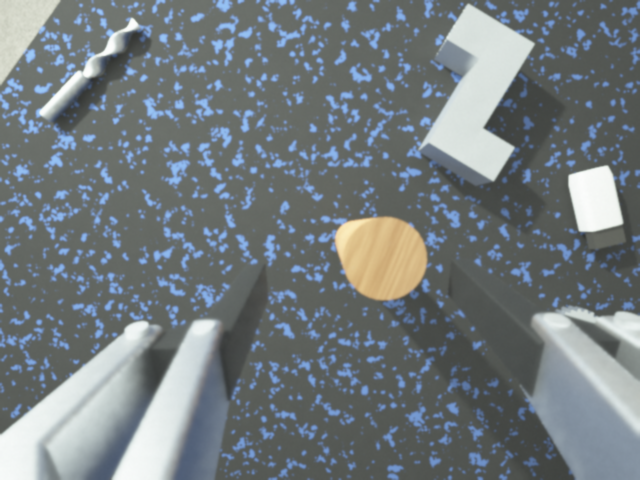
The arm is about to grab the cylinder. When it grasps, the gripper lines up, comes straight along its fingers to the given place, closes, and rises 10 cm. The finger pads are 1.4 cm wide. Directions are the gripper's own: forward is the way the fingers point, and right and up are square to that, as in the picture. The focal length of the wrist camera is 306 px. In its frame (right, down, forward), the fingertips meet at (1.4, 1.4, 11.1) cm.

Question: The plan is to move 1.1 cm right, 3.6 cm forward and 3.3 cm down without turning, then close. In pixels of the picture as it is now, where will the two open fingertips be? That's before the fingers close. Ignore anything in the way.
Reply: (307, 309) and (437, 306)

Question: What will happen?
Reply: The fingers miss it, and close on air.

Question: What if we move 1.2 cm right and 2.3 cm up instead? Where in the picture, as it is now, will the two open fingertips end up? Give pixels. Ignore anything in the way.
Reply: (296, 221) and (491, 215)

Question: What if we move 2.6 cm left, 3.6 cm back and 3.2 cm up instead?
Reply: (113, 226) and (406, 218)

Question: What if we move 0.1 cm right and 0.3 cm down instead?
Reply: (270, 289) and (451, 285)
